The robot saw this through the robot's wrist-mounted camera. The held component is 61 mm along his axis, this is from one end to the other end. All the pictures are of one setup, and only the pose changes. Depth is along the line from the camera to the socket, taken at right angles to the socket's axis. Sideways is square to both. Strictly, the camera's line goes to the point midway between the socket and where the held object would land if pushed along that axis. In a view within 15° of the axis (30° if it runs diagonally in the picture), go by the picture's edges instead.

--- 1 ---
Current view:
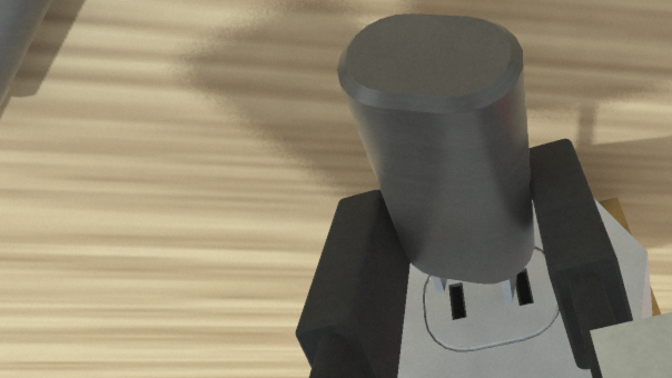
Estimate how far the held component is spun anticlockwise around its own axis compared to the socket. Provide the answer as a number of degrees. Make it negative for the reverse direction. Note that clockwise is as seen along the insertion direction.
-19
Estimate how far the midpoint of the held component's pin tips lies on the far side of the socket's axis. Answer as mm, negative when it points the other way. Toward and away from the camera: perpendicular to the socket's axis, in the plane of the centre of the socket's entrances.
1
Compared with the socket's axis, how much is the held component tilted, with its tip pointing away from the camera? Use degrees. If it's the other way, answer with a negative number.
8
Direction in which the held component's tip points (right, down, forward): [0.15, 0.64, 0.75]
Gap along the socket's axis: 4 mm

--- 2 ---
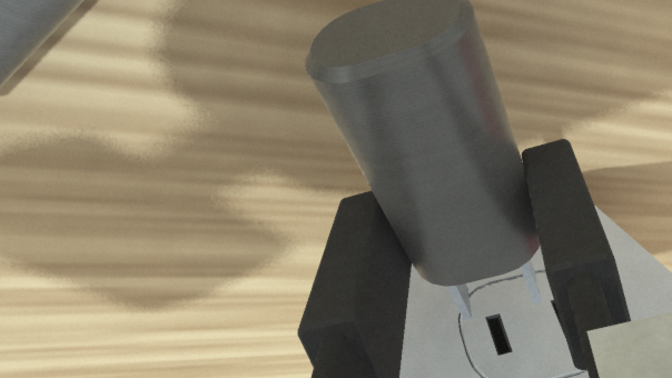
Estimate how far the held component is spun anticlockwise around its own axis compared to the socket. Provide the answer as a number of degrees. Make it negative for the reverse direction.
-9
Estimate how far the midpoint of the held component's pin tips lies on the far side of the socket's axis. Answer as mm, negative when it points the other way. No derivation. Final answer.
2
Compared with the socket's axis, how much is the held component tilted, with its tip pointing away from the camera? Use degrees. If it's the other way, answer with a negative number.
-2
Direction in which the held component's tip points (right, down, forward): [0.30, 0.73, 0.61]
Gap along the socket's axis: 5 mm

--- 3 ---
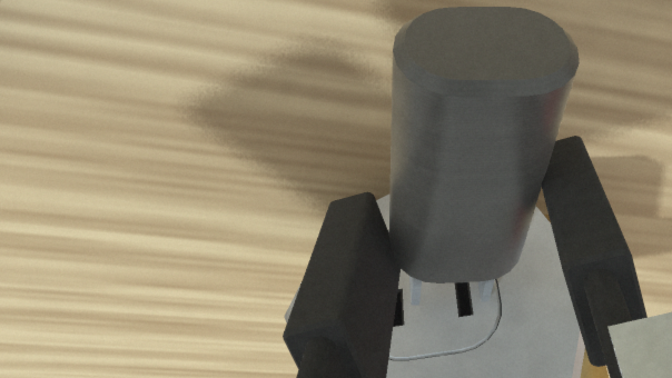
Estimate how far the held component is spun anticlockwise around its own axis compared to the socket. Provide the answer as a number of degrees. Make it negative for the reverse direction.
0
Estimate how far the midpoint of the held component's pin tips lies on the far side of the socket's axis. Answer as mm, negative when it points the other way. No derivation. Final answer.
1
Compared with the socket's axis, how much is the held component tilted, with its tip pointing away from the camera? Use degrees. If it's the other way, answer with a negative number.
6
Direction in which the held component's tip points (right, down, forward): [-0.06, 0.68, 0.73]
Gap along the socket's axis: 2 mm

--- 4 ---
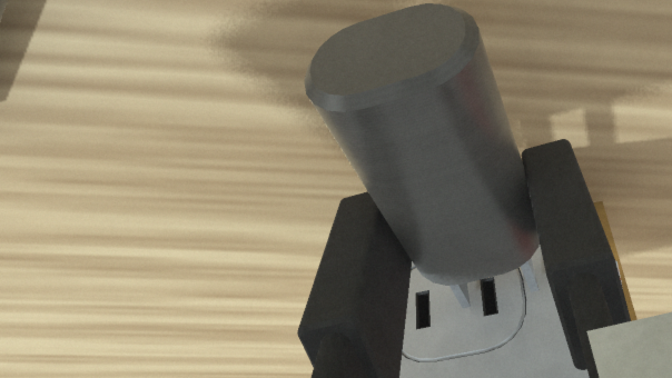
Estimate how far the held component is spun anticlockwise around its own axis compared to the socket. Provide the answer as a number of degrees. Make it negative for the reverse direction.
3
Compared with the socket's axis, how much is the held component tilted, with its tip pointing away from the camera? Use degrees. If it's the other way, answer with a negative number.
3
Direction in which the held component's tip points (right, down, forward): [0.29, 0.66, 0.70]
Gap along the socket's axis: 1 mm

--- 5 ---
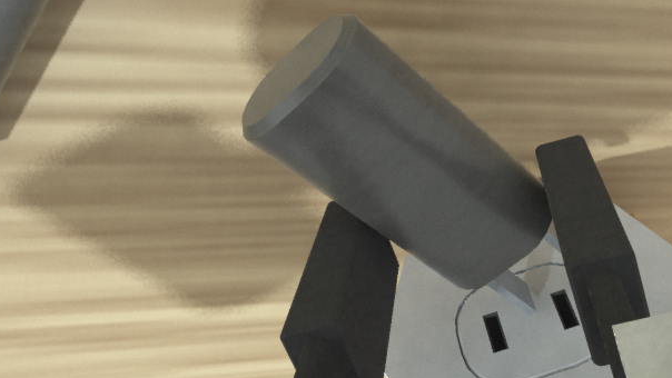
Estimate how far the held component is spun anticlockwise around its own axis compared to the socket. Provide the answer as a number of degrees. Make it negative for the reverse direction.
-1
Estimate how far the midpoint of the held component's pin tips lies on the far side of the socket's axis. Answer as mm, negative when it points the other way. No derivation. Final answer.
4
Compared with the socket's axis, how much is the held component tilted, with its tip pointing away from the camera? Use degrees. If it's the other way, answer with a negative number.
-3
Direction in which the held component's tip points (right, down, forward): [0.67, 0.58, 0.47]
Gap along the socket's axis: 3 mm

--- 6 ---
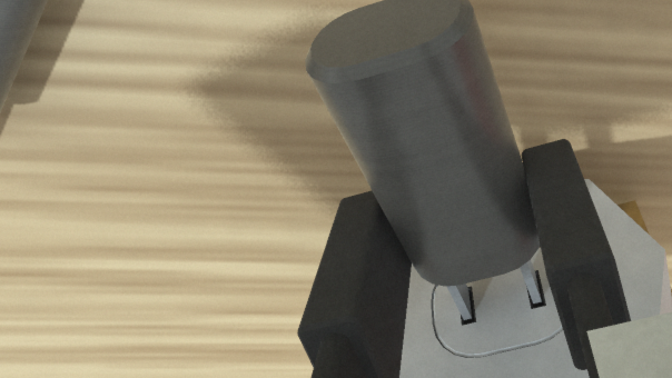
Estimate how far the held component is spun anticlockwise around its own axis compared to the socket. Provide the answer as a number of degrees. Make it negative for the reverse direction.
0
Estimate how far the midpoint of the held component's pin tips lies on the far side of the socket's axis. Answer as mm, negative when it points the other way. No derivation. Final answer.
0
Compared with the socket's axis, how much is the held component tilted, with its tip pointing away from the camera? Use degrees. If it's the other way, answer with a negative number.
0
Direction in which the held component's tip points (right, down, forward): [0.30, 0.73, 0.61]
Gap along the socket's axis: 0 mm

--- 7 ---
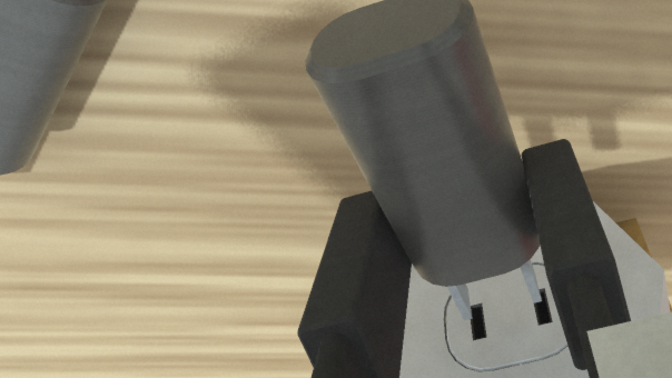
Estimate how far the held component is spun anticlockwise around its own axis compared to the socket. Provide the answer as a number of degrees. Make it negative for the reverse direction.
1
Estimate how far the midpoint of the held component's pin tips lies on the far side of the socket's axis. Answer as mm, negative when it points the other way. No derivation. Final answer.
-2
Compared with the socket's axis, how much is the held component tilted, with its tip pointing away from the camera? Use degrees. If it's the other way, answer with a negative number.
0
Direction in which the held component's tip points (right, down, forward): [0.30, 0.73, 0.61]
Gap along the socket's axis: 9 mm

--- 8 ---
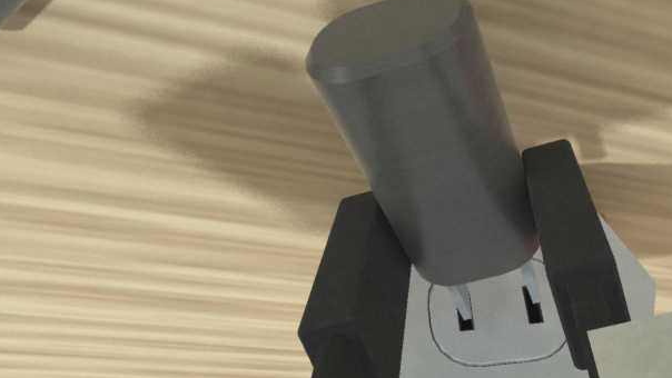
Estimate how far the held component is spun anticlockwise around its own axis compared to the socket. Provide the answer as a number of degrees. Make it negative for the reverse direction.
0
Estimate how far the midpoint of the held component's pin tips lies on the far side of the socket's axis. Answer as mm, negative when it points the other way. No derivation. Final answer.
0
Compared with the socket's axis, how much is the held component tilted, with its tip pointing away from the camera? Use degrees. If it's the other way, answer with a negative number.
-5
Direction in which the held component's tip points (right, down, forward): [0.30, 0.73, 0.61]
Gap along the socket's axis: 4 mm
